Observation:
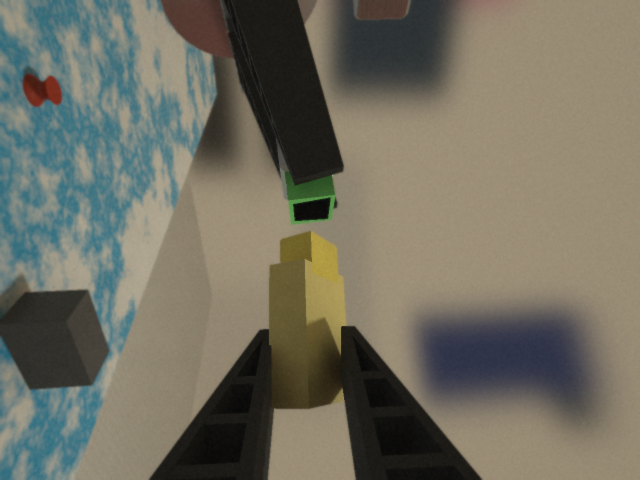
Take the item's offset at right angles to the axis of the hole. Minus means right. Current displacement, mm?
3 mm
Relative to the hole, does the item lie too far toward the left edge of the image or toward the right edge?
It lies too far toward the left edge.
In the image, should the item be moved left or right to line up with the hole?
Right
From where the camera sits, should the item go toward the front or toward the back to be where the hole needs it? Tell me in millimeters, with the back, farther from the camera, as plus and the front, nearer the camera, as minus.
+12 mm
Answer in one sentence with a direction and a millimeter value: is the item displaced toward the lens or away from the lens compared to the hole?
It is displaced 12 mm toward the lens.
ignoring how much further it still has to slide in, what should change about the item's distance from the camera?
make it farther
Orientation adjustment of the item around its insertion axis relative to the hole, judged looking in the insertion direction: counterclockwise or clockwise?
clockwise
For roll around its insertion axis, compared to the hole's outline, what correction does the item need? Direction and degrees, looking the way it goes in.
Clockwise 28°
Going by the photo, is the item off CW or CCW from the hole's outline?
It's off 28° CCW.
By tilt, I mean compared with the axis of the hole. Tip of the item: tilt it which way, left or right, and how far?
6° to the left
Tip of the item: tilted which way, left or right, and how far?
6° to the right
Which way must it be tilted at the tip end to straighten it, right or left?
left
